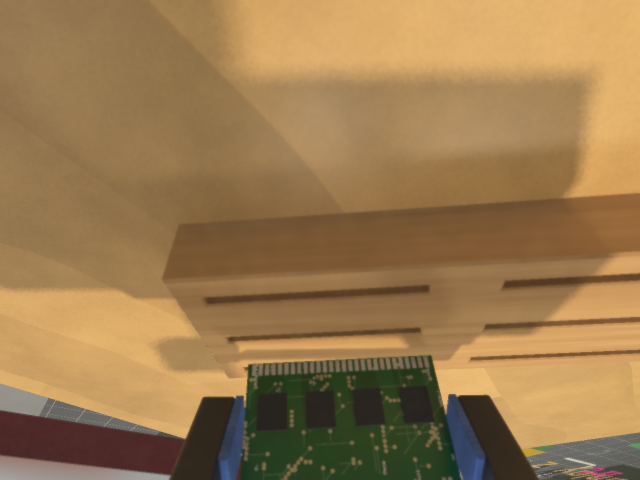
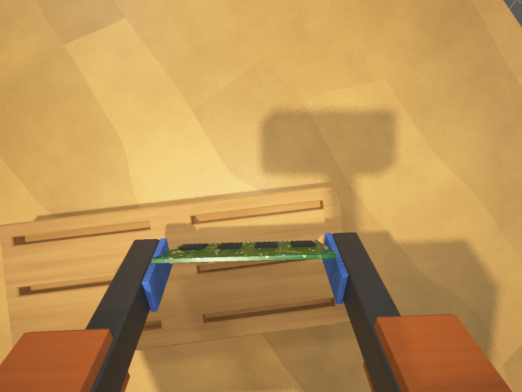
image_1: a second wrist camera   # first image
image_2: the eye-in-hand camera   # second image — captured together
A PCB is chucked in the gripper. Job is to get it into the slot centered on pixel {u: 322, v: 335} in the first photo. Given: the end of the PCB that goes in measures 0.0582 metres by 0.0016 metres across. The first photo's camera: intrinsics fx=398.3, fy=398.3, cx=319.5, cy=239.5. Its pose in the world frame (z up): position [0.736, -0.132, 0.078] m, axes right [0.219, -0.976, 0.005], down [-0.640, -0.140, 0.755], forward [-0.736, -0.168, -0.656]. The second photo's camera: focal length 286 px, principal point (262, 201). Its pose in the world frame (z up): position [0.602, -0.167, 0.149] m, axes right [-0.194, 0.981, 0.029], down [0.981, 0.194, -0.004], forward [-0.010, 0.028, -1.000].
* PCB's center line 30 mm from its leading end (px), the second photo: (245, 255)
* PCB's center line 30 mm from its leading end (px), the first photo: (349, 466)
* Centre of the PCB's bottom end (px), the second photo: (250, 243)
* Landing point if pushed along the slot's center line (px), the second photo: (250, 242)

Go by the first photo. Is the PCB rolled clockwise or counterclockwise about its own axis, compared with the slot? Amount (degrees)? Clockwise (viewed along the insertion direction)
Clockwise, 5°

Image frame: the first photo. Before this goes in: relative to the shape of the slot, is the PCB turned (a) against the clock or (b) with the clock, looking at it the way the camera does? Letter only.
b
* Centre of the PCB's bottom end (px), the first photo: (340, 360)
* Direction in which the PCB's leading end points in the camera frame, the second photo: [0.01, 0.01, 1.00]
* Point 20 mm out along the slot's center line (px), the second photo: (265, 272)
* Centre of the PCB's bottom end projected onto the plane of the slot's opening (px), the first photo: (339, 348)
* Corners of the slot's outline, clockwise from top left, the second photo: (196, 265), (328, 249), (329, 257), (197, 274)

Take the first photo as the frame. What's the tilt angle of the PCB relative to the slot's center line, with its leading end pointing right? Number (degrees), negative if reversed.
-2

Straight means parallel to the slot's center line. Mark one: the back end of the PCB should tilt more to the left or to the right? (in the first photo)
left

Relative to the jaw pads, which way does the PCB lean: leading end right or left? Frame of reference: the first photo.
Left
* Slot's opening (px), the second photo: (263, 261)

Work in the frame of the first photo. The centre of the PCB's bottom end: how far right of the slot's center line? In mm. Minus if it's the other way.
5.3

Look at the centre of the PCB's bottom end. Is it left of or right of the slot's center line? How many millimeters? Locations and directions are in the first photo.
Right, 5.3 mm

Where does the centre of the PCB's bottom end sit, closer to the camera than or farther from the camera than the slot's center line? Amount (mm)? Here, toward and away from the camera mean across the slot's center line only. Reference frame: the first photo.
Farther, 9.1 mm

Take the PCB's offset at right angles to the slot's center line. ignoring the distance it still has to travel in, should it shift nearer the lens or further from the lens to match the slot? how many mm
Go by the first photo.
nearer the lens, 9.1 mm

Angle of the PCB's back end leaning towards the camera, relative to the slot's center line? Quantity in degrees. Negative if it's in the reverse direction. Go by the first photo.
-1
